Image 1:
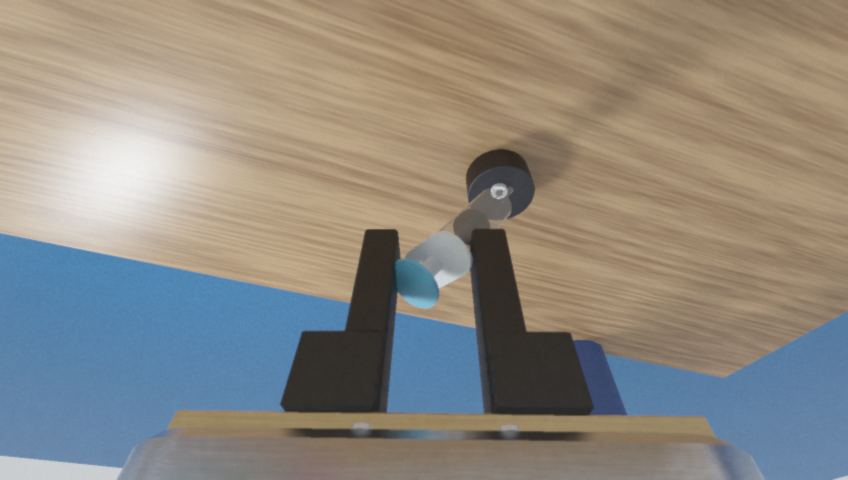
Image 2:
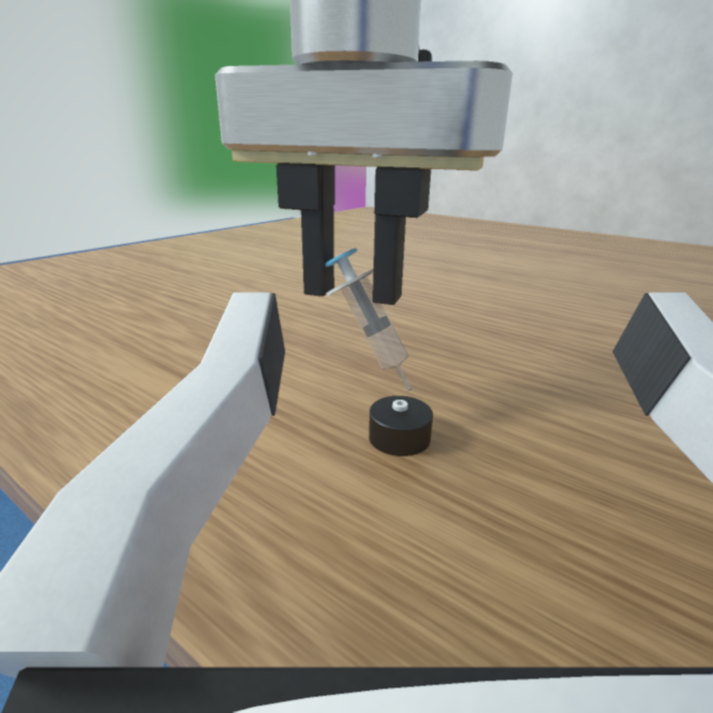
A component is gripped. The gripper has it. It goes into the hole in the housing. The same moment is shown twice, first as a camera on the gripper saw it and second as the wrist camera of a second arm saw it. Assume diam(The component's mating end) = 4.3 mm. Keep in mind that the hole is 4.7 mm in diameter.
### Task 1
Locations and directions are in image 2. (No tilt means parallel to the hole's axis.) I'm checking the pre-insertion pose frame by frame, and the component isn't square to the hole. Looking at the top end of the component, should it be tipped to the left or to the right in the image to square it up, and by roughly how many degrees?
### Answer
To the right, about 31°
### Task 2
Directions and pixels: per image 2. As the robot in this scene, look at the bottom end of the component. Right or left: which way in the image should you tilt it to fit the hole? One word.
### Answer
left
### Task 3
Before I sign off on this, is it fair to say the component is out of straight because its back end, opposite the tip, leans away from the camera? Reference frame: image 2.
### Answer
Yes
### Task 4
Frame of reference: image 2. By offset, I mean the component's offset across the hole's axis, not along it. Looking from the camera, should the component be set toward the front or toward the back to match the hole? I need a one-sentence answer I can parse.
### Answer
It should be set toward the front.
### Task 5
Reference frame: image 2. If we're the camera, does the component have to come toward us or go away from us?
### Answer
toward us
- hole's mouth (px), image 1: x=499, y=192
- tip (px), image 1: x=510, y=189
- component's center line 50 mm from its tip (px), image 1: x=463, y=235
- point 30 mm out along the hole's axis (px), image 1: x=507, y=228
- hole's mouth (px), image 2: x=400, y=403
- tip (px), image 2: x=409, y=390
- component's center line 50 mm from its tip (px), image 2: x=371, y=315
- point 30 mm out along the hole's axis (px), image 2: x=403, y=357
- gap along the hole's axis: 6.2 mm
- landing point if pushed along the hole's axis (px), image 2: x=409, y=399
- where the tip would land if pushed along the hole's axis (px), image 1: x=508, y=182
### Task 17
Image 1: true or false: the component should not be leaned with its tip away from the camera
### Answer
true
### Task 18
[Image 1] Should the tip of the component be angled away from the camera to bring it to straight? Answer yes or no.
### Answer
no
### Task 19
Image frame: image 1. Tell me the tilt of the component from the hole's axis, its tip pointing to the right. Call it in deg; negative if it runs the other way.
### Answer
29
